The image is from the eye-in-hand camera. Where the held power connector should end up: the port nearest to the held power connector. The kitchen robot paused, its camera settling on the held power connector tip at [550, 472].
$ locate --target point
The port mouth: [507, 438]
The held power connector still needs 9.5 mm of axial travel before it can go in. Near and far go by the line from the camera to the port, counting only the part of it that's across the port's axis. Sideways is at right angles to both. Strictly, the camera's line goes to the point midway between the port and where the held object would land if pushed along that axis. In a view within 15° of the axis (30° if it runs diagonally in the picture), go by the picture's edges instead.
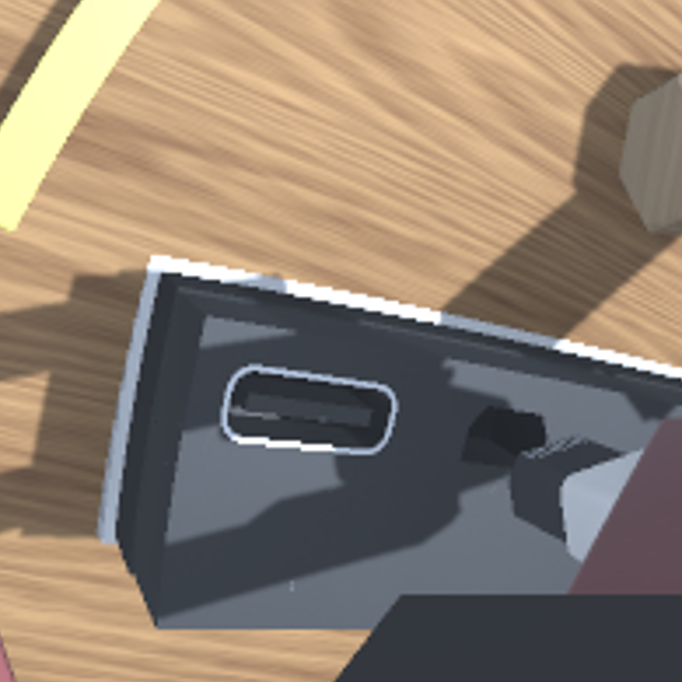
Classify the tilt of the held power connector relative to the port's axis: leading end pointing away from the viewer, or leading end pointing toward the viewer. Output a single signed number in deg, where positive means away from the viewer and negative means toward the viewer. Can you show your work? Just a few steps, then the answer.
Leading end at [550, 472]
10 mm back along its center line: [588, 489]
If it were straight, that would be at [588, 496]
The difference has a component of 3.4 px toward the viewer
At about 5.5 px/mm, that's 3.4 / 5.5 = 0.6 mm
Its rear end leans asin(0.6 / 10) = 3° that way, so its leading end points away from the viewer
Answer: 3
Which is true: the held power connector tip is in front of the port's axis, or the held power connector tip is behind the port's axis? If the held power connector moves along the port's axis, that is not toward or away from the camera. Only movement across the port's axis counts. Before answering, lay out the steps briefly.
Leading end at [550, 472], port at [507, 438]
Gap along the axis ≈ 9.5 mm
Pushed straight in, it lands at [517, 451]
Its miss has a component of 15.4 px away from the viewer
Scale that way ≈ 5.33 px/mm
Offset = 15.4 / 5.33 = 2.9 mm
Answer: Behind
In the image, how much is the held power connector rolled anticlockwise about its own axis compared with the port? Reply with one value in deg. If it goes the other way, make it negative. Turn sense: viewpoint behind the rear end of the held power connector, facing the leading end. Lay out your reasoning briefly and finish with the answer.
Across its leading end, its midline runs from [546, 444] to [553, 499]
Matched to the port, that would run from [556, 443] to [543, 500]
So it's rolled about 24° anticlockwise
Answer: 24
